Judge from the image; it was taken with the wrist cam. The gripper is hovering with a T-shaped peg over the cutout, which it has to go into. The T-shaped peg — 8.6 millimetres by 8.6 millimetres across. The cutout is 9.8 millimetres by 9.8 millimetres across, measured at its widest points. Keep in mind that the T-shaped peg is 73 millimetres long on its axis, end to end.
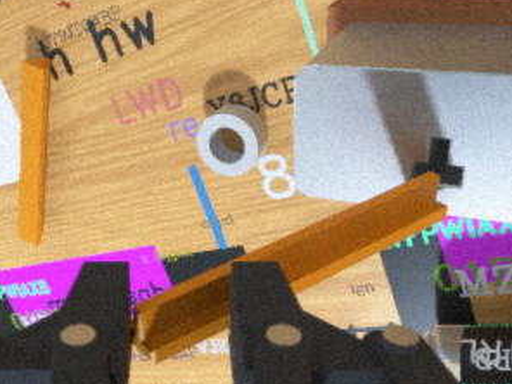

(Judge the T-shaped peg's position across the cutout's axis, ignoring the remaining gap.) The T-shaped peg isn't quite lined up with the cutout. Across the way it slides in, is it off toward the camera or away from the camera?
away
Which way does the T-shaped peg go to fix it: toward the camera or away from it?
Toward the camera, 5.4 mm.
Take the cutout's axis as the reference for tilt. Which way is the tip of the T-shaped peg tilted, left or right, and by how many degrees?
Right, 28 degrees
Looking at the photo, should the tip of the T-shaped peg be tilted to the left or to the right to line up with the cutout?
To the left.
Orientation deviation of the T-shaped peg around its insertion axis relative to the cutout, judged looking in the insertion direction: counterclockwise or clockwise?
clockwise
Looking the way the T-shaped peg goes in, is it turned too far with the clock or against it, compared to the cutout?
With it
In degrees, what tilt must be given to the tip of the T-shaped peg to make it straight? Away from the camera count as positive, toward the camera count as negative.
+8°
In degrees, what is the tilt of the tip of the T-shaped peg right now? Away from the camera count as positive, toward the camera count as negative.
-8°
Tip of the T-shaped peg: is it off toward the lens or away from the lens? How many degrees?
Toward the lens, 8°
